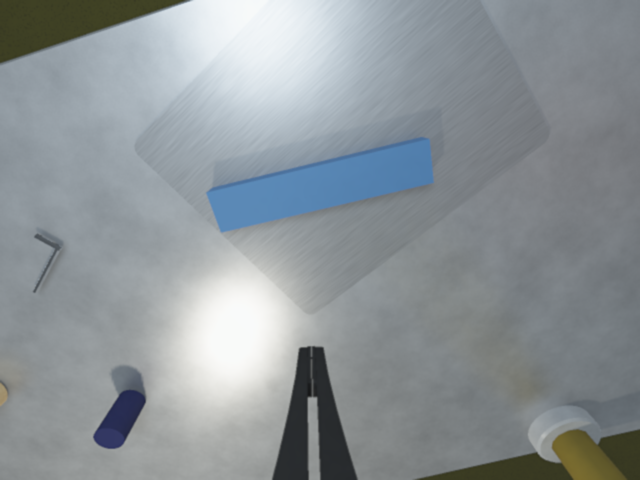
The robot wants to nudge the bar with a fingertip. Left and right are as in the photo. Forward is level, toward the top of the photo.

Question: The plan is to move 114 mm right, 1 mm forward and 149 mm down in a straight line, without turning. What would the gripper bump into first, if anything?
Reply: Nothing
